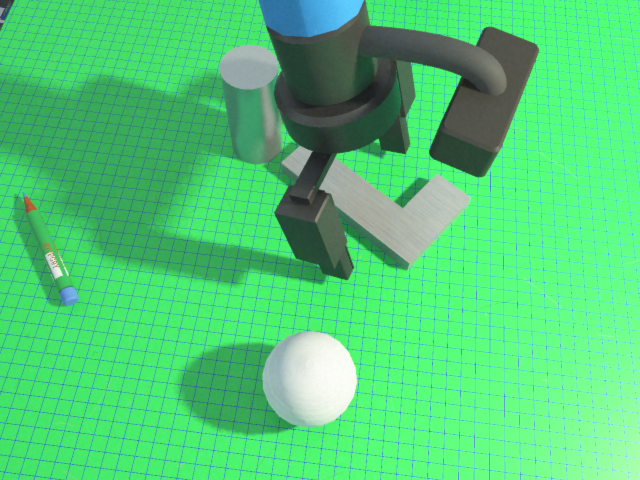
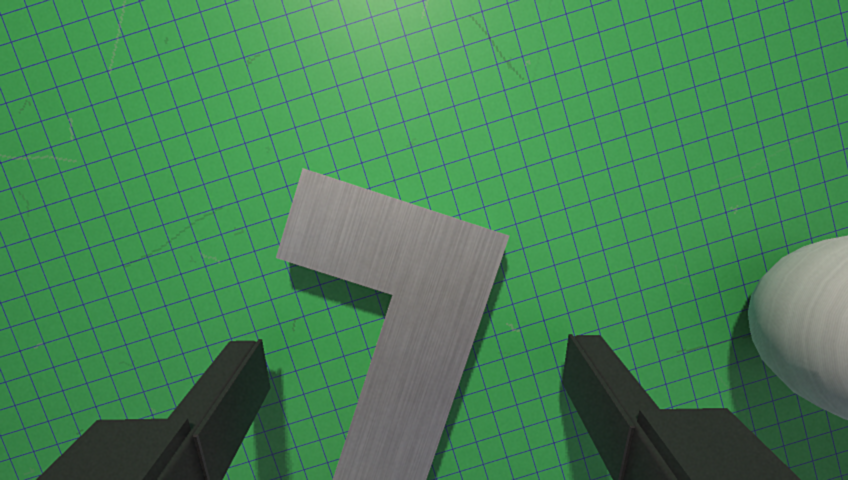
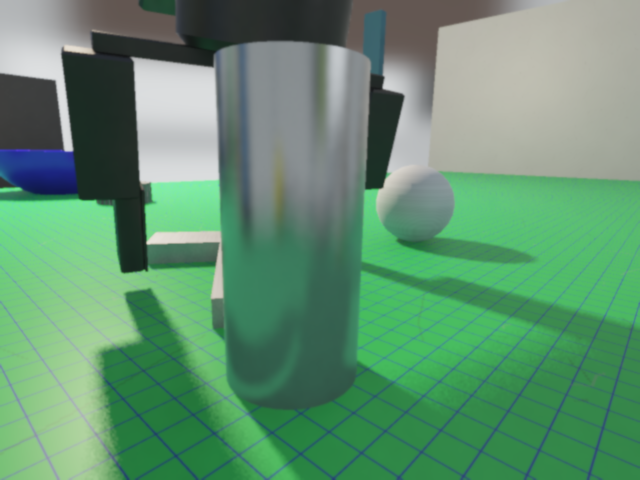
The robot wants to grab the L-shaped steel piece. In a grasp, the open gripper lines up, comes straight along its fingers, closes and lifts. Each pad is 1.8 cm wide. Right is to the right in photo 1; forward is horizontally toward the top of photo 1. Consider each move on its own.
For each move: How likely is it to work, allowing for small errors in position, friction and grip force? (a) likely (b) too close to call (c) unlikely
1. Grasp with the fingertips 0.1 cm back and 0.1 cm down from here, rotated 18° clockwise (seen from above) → a
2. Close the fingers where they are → b
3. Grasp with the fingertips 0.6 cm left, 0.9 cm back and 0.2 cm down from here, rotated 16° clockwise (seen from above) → a
